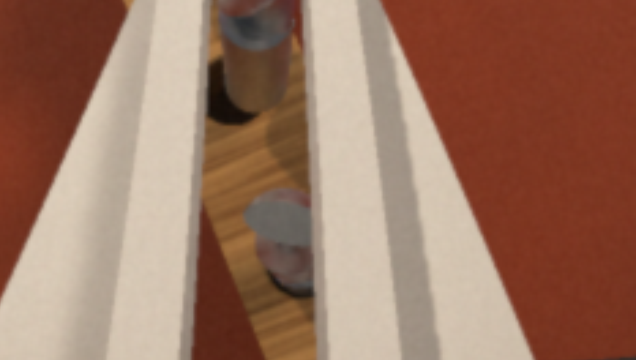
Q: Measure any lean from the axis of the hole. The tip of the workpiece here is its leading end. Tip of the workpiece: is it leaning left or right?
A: Left.

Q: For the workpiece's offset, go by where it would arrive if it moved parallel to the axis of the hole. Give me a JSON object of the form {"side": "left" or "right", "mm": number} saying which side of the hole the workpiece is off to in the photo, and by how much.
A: {"side": "right", "mm": 5.3}
